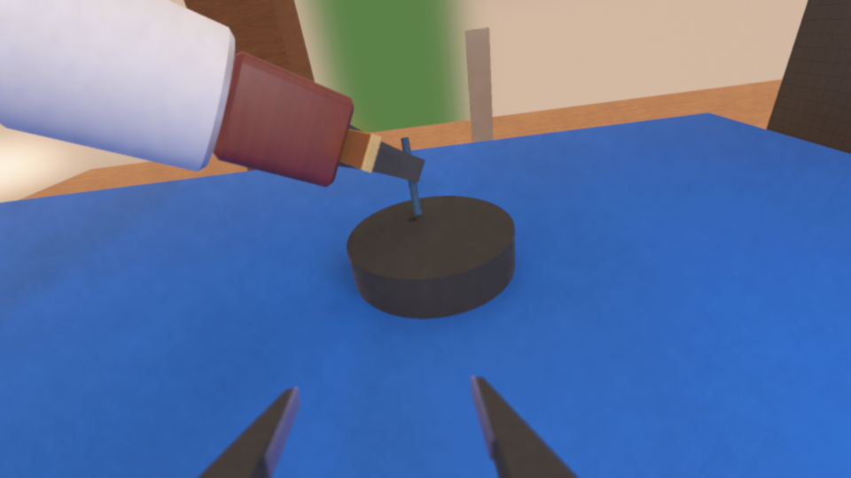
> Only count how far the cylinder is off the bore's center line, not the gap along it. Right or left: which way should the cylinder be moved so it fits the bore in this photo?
left

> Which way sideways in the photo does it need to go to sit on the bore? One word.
left

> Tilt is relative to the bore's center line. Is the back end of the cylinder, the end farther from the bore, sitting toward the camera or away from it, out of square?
Away from it
